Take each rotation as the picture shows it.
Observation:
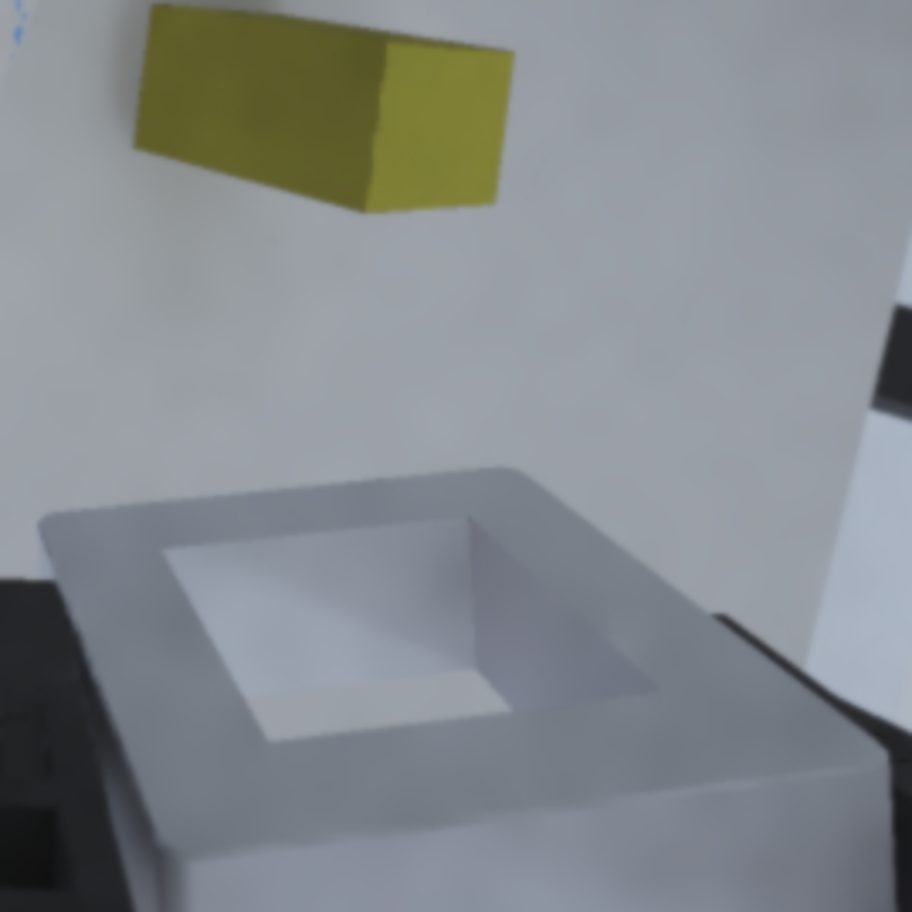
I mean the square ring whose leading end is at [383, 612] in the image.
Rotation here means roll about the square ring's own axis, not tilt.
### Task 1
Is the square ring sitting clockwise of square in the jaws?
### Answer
No
